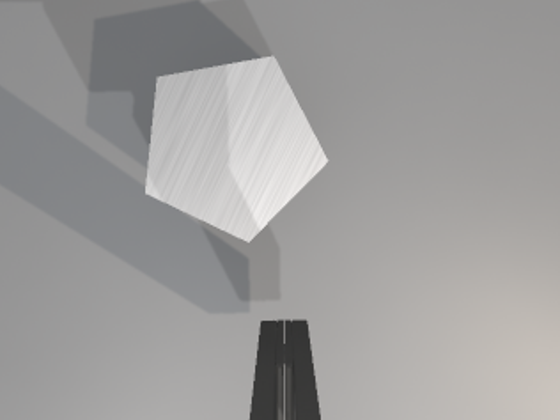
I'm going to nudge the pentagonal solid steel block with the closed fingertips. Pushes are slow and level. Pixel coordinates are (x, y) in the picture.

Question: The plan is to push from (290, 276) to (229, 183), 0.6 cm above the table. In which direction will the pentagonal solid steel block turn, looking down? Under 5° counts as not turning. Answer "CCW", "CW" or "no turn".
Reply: CW
